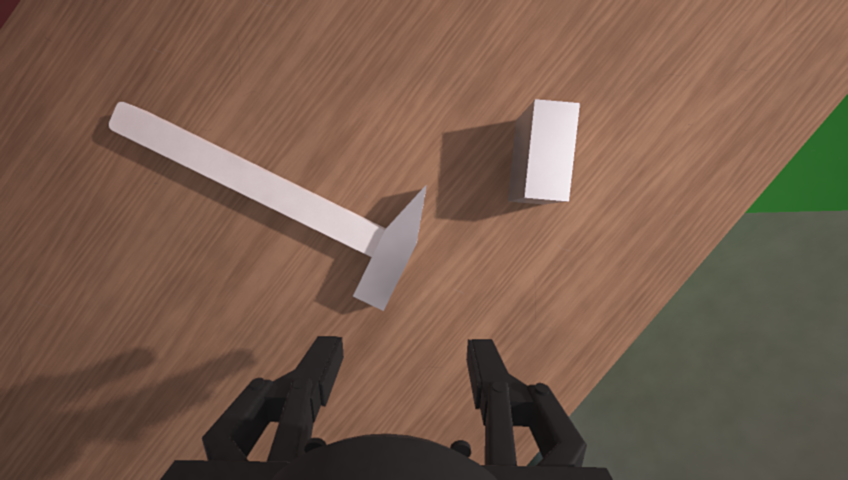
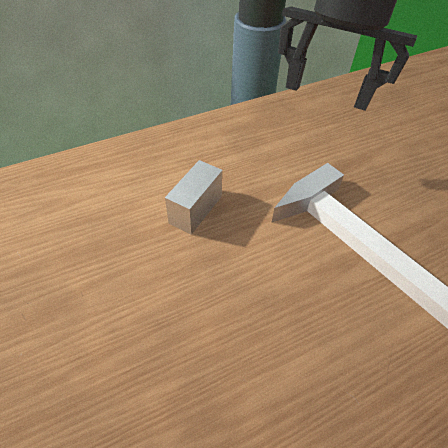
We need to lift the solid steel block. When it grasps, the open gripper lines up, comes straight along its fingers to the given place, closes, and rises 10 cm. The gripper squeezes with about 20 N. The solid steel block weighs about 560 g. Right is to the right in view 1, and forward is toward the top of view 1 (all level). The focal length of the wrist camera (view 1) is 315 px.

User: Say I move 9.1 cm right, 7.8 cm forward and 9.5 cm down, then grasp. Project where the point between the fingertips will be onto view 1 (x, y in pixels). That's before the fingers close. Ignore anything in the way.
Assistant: (535, 193)

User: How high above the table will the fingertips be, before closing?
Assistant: 1.0 cm

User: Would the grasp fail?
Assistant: No.

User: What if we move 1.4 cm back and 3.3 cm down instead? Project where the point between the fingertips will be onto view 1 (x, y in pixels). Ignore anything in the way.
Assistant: (408, 348)

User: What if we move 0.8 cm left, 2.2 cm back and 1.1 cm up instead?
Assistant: (384, 409)

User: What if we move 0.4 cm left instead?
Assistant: (396, 347)

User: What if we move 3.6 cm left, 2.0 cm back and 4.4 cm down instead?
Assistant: (349, 350)
